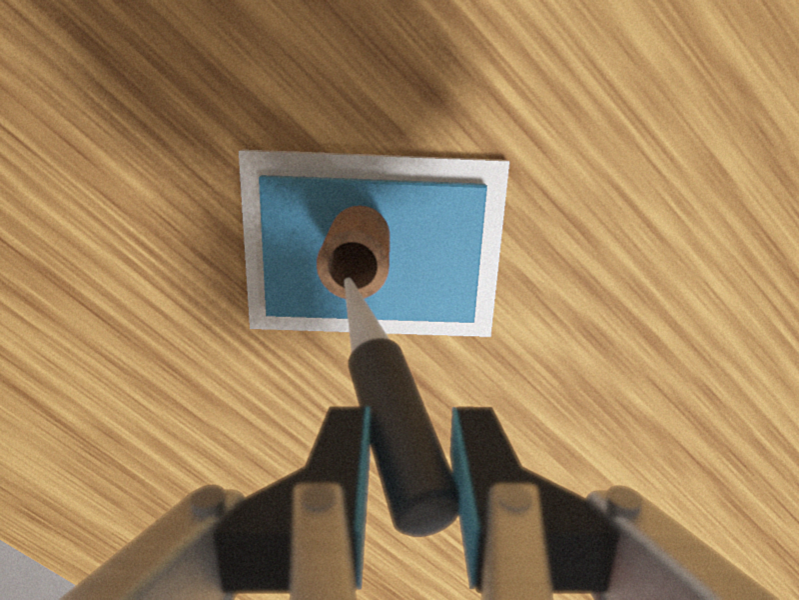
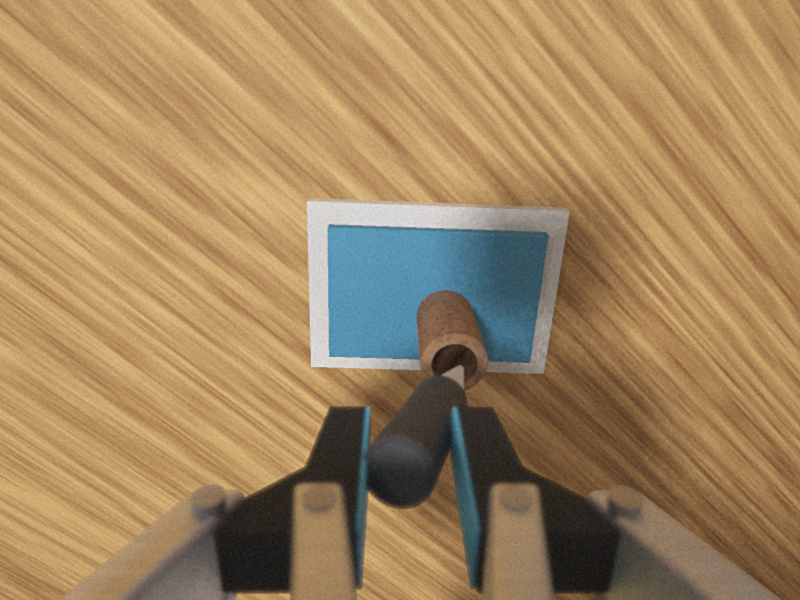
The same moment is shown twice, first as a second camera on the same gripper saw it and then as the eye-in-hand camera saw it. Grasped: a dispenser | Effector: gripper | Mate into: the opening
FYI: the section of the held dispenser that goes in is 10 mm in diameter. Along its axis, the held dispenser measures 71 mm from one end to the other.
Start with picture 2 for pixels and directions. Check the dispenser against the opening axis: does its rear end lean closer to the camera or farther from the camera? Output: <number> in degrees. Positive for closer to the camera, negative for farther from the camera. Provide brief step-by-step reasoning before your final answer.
Tip at (460, 368)
50 mm back along its center line: (423, 429)
If it were straight, that would be at (487, 494)
The difference has a component of 64.5 px closer to the camera
At about 4.18 px/mm, that's 64.5 / 4.18 = 15.4 mm
Its rear end leans asin(15.4 / 50) = 18° that way, so its tip points farther from the camera
Answer: 18
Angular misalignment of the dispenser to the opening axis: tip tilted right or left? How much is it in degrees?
11 deg right
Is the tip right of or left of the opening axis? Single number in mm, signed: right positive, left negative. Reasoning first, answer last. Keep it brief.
Tip at (460, 368), opening at (454, 364)
Gap along the axis ≈ 6.5 mm
Pushed straight in, it lands at (457, 357)
Its miss has a component of 4.5 px right
Scale that way ≈ 3.44 px/mm
Offset = 4.5 / 3.44 = 1.3 mm
Answer: 1.3
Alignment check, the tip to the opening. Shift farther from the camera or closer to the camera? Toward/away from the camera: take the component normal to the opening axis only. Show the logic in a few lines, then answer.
Picture 2: tip at (460, 368), opening at (454, 364)
Picture 1: tip at (348, 281), opening at (352, 266)
Let g be the gap along the axis, d the offset away from picture 2's camera, and s the offset to the right in picture 2
s ≈ 1.3 mm
In picture 2 it looks 1.5 mm out along the axis: 0.49 g + 0.87 d - 0.01 s = 1.5
In picture 1 it looks 4.1 mm out along the axis: 0.3 g - 0.85 d + 0.44 s = 4.1
Solving: g = 6.4 mm, d = -1.9 mm
Answer: farther
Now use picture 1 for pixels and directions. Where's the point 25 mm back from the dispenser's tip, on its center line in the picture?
(368, 341)
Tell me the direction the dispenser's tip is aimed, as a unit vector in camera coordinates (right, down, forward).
[-0.26, -0.57, 0.78]
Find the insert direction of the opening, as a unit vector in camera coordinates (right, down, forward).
[-0.01, -0.36, 0.93]
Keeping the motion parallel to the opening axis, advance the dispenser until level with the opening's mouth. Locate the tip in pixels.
(349, 273)
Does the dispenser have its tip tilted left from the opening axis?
yes
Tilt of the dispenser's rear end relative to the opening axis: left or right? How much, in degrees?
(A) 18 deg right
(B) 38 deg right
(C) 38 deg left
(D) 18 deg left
A
